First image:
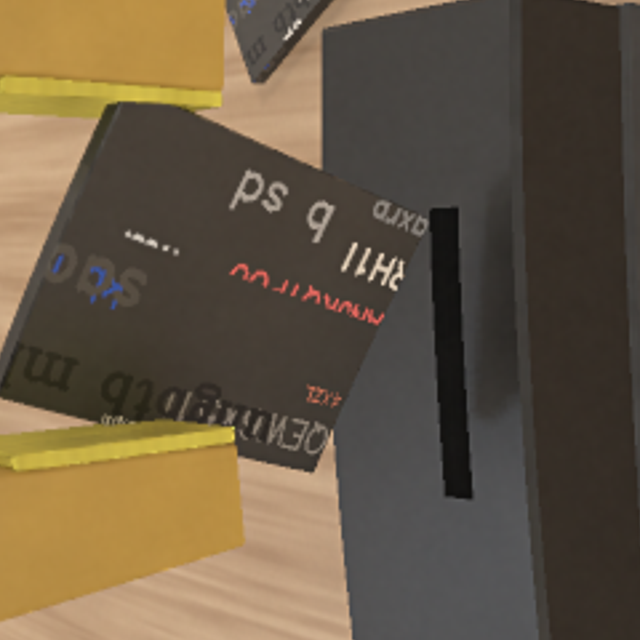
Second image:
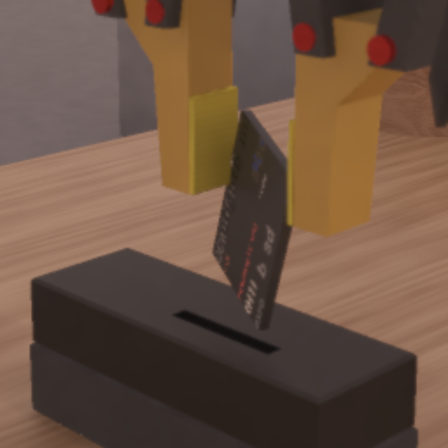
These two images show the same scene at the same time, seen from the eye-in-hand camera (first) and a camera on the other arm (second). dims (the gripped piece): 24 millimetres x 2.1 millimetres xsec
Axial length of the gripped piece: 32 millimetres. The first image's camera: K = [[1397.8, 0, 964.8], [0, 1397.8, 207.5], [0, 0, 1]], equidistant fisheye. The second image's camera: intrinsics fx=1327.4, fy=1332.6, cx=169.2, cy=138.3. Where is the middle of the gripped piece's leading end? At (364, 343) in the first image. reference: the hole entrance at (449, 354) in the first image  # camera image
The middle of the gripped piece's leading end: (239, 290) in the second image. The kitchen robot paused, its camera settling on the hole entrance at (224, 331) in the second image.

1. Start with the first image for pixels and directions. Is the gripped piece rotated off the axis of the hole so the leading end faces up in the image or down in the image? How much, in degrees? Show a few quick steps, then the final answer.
Leading end at (364, 343)
30 mm back along its center line: (75, 245)
If it were straight, that would be at (56, 370)
The difference has a component of 121.5 px up in the image
At about 14.35 px/mm, that's 121.5 / 14.35 = 8.5 mm
Its rear end leans asin(8.5 / 30) = 16° that way, so its leading end points down in the image
=> Down, 16°

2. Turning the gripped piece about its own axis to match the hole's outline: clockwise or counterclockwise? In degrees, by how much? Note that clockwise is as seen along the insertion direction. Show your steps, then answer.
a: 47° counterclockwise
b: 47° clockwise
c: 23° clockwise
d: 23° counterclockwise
Across its leading end, its midline runs from (308, 468) to (424, 216)
Matched to the hole, that would run from (343, 484) to (387, 207)
So it's rolled about 23° clockwise
=> d

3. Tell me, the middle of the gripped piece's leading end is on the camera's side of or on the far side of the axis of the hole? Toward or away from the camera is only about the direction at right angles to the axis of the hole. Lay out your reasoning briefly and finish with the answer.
The first image: leading end at (364, 343), hole at (449, 354)
The second image: leading end at (239, 290), hole at (224, 331)
Let g be the gap along the axis, d the offset away from the first image's camera, and s the offset downward in the first image
s ≈ -1.6 mm
In the first image it looks 7.3 mm out along the axis: 0.73 g + 0.69 d + 0.01 s = 7.3
In the second image it looks 2.7 mm across the axis (right is positive): 0.64 d - 0.77 s = 2.7
Solving: g = 7.9 mm, d = 2.3 mm
=> Far side

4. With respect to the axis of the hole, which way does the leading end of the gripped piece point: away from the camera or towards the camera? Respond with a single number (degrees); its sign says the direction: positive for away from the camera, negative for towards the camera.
4

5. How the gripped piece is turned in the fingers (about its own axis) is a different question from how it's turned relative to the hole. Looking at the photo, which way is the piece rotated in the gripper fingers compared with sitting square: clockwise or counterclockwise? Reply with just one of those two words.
clockwise

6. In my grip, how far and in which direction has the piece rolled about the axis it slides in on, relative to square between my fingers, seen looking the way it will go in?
24° clockwise
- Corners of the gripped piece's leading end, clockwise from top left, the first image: (417, 212), (431, 221), (315, 473), (302, 462)
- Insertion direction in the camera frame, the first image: [0.43, 0.00, 0.90]
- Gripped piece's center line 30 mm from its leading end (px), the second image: (269, 153)
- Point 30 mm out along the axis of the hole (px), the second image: (224, 178)
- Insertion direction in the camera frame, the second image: [0.01, 0.96, 0.26]
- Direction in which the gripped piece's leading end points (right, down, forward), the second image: [-0.15, 0.86, 0.49]
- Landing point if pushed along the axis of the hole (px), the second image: (238, 330)
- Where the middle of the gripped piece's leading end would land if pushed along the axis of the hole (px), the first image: (430, 337)

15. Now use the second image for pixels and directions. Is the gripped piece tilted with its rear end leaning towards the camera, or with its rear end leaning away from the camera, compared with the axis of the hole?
Towards

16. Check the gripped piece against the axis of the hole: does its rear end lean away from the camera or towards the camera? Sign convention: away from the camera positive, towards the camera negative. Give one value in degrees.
-14

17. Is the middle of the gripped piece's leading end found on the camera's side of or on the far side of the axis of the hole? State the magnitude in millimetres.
Far side, 0.7 mm

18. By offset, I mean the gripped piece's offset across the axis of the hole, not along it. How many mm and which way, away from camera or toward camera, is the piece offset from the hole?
0.7 mm away from the camera.

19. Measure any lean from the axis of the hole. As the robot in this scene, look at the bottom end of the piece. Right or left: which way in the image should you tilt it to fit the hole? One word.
right

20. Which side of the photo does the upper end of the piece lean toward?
The right.
